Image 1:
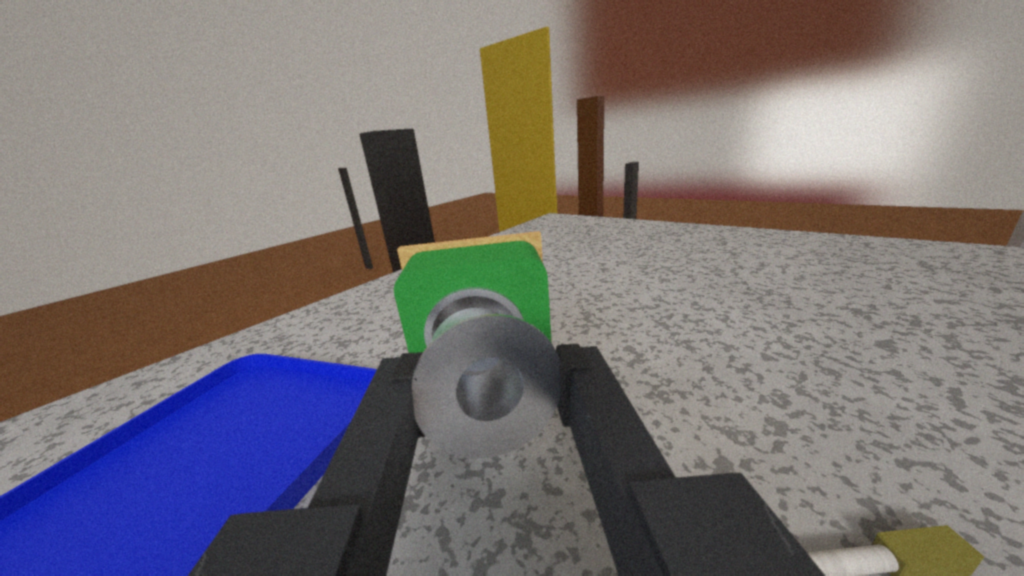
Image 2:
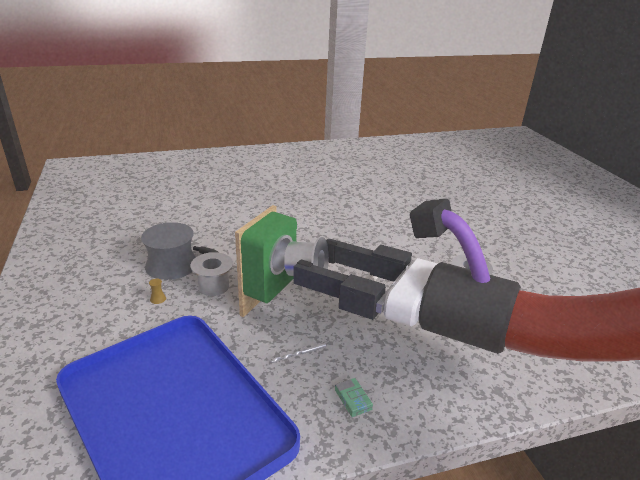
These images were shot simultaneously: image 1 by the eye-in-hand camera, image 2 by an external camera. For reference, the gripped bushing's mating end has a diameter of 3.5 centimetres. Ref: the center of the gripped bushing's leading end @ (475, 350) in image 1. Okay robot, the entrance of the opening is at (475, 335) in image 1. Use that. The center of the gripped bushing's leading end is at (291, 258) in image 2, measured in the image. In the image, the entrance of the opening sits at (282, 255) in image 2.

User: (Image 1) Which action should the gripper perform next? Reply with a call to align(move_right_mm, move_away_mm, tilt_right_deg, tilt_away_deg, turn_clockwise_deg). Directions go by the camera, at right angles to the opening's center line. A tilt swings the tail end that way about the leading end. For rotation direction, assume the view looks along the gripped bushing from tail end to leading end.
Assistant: align(0.0, -0.4, -9, 12, 0)
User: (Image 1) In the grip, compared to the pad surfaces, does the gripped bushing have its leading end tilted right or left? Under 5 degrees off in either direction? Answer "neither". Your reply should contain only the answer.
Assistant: left
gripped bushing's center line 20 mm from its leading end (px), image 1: (483, 372)
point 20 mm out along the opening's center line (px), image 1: (474, 363)
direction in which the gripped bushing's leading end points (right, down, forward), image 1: [-0.25, -0.20, 0.95]
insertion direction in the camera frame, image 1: [-0.08, -0.39, 0.92]
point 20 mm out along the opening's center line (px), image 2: (298, 260)
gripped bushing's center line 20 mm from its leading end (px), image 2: (309, 259)
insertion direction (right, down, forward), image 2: [-0.87, -0.28, 0.39]
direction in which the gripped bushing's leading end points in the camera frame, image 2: [-0.94, -0.05, 0.33]
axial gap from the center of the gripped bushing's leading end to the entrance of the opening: 11.0 mm
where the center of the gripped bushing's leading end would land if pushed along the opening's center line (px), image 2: (281, 255)
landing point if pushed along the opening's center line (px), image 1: (475, 336)
